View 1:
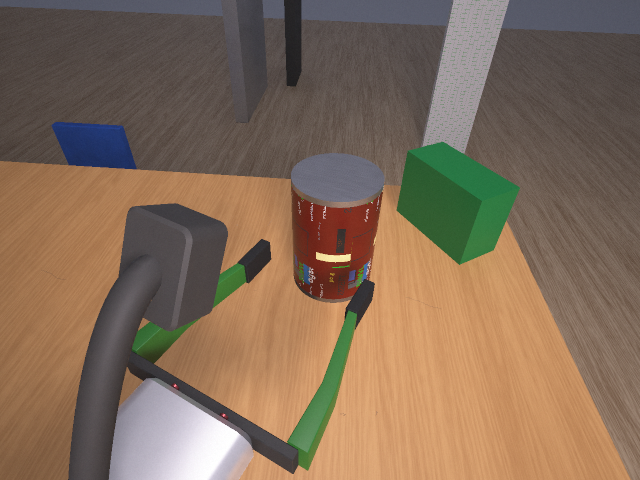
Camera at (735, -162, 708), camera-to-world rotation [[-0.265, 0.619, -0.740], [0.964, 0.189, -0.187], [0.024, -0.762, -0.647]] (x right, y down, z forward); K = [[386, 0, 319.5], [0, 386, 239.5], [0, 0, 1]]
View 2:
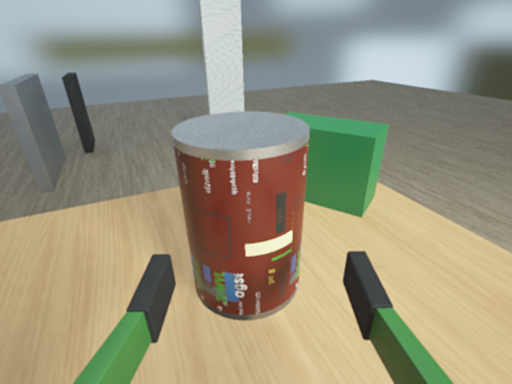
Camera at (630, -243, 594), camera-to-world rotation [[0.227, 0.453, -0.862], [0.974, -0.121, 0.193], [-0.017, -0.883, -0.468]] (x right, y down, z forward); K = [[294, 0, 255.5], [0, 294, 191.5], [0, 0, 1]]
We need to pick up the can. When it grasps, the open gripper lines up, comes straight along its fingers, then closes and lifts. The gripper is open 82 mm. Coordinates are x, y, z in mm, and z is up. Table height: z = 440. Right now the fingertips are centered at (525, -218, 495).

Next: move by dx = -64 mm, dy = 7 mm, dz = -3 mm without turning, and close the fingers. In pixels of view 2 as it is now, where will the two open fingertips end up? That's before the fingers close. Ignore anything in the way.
(186, 207) and (307, 205)

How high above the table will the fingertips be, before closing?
52 mm

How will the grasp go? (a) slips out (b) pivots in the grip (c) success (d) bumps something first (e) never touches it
c

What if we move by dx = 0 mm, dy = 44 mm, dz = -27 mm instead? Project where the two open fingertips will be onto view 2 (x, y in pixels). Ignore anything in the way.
(262, 293) and (411, 291)

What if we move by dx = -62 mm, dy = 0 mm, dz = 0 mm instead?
(175, 205) and (298, 203)

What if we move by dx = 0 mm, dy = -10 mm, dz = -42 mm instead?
(165, 331) and (317, 329)

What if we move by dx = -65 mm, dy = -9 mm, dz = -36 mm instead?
(169, 248) and (282, 247)

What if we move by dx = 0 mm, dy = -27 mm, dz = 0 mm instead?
(114, 279) and (291, 276)

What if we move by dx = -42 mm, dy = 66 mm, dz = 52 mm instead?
(281, 129) and (427, 126)

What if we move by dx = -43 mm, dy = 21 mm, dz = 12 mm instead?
(208, 199) and (344, 197)

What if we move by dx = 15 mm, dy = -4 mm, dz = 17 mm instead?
(156, 263) and (357, 260)
